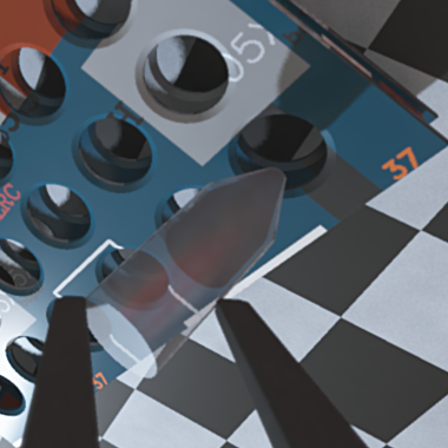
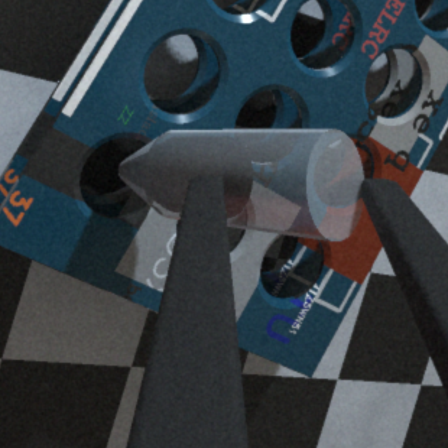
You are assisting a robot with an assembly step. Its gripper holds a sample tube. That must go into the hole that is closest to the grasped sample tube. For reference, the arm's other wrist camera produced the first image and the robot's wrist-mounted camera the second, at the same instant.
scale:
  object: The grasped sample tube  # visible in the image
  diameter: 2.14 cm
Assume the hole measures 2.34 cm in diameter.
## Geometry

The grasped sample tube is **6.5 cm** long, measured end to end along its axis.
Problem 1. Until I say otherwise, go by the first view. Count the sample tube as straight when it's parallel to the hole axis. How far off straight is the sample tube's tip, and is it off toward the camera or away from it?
12°, toward the camera
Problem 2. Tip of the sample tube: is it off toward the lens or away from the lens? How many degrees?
Toward the lens, 12°
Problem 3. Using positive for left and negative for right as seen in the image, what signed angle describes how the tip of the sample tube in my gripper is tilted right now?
-26°
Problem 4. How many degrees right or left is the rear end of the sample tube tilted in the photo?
26° left.
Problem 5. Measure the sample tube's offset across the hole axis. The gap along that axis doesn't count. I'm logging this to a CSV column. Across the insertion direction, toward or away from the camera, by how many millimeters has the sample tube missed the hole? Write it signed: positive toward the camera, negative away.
-4.2
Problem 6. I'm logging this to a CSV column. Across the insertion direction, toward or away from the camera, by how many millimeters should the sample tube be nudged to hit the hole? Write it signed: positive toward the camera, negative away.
4.2
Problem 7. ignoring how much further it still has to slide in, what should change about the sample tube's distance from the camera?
make it closer
